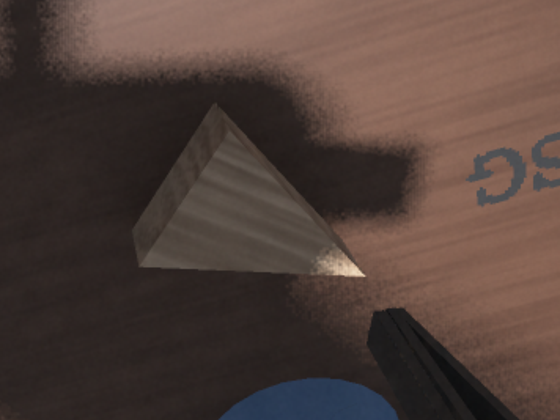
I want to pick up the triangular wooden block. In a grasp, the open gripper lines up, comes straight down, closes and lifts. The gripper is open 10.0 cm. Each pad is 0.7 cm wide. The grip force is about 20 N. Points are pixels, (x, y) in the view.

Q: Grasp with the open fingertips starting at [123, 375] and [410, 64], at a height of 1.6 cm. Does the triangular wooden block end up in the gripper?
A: No
